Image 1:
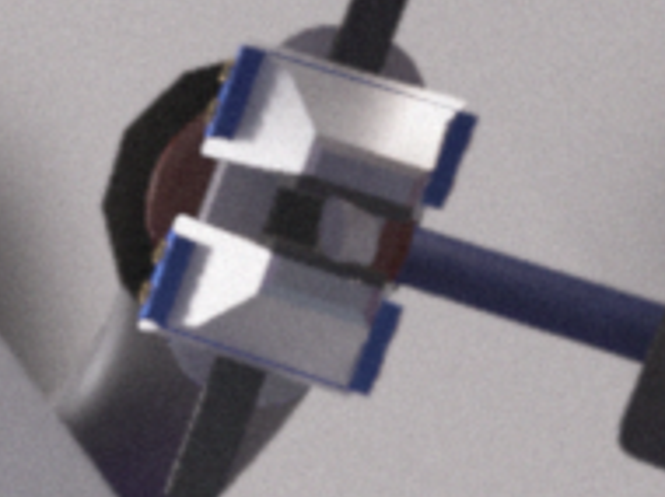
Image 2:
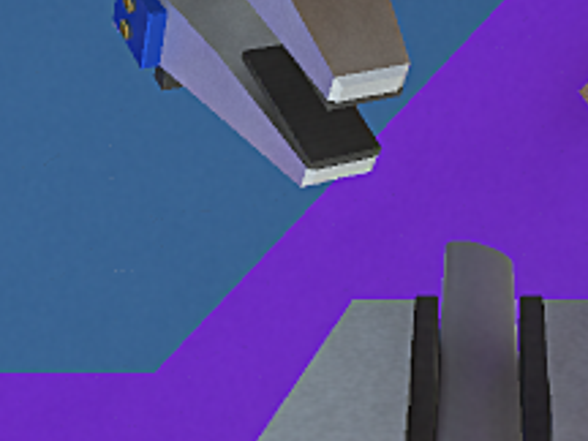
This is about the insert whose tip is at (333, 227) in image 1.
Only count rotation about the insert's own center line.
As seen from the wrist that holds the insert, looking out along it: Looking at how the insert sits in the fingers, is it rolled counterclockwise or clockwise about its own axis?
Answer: Clockwise

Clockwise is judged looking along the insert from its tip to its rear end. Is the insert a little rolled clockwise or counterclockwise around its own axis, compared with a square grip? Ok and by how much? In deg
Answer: 19° counterclockwise

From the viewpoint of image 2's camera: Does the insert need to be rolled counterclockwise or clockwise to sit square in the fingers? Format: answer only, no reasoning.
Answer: Counterclockwise

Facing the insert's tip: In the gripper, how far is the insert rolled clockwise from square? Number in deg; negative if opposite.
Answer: -19
